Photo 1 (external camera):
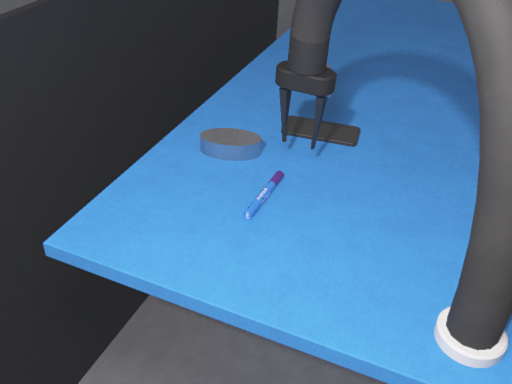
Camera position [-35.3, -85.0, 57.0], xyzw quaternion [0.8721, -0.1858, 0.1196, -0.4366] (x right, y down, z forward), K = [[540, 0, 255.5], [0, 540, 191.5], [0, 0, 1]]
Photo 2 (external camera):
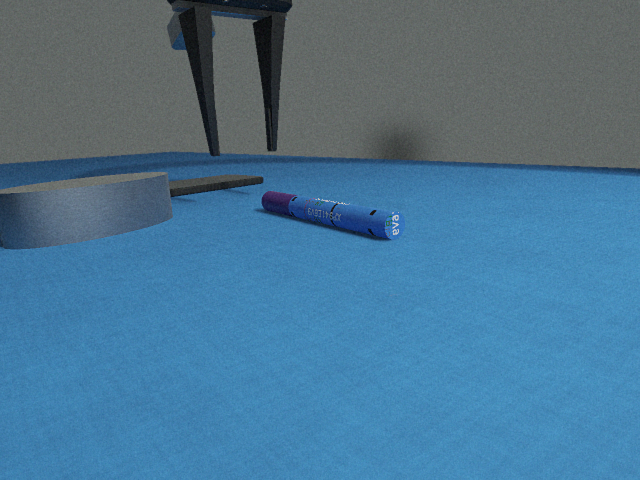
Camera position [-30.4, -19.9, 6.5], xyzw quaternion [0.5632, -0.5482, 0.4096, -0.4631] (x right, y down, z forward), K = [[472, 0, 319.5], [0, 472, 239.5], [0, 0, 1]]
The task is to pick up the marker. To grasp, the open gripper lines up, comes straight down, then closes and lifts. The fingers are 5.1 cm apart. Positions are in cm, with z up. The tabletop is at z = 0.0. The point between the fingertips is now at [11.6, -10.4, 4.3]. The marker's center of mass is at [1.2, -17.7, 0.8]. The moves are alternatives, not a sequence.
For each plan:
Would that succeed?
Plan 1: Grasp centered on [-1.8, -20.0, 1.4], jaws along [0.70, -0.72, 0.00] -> No.
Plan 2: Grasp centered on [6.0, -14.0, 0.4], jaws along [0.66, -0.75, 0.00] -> Yes.
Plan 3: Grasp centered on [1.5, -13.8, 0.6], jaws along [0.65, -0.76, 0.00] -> No.
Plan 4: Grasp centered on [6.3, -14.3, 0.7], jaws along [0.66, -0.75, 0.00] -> Yes.
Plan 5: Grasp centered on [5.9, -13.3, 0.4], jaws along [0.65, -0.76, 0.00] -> Yes.
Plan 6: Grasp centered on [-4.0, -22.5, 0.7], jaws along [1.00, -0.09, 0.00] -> No.
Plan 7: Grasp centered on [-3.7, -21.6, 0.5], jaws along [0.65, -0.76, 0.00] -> Yes.
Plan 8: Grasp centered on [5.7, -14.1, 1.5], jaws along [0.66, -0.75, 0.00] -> No.
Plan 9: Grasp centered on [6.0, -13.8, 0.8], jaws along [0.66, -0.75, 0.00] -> Yes.
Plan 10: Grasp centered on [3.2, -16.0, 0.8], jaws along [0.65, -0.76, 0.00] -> Yes.
